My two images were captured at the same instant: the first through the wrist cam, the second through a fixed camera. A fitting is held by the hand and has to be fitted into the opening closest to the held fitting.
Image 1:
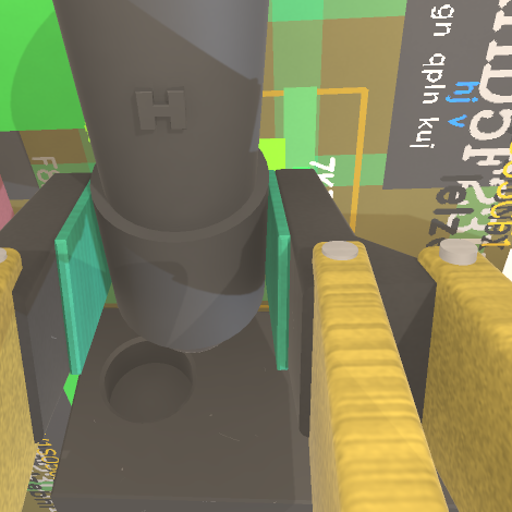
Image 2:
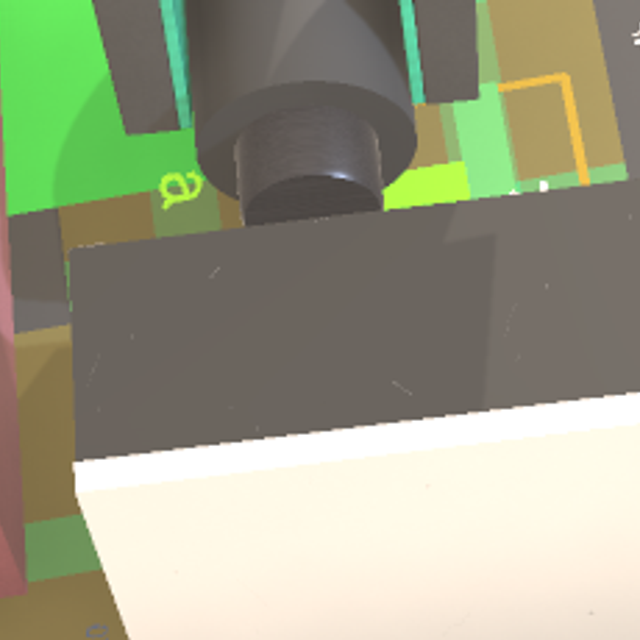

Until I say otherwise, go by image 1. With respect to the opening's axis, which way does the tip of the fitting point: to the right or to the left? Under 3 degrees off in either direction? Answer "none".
none
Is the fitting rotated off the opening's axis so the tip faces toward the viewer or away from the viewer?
away
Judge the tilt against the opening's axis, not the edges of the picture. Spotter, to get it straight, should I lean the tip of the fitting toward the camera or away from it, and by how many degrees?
Toward the camera, 2°
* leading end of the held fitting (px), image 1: x=193, y=314
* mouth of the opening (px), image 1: x=148, y=376
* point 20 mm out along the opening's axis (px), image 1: x=140, y=328
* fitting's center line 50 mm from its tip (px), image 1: x=177, y=142
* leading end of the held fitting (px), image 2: x=312, y=215
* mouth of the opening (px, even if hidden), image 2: x=234, y=351
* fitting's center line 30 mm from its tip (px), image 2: x=297, y=40
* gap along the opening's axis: 22.7 mm
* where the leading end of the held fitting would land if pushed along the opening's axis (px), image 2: x=322, y=349
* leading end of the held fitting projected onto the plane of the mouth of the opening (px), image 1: x=196, y=370
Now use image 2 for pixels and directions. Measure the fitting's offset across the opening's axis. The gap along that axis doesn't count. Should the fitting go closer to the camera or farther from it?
Closer
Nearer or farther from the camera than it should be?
farther
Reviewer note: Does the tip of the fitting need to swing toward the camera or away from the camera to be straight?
The tip needs to swing 2° toward the camera.
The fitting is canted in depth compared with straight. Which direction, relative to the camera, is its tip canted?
Away from the camera
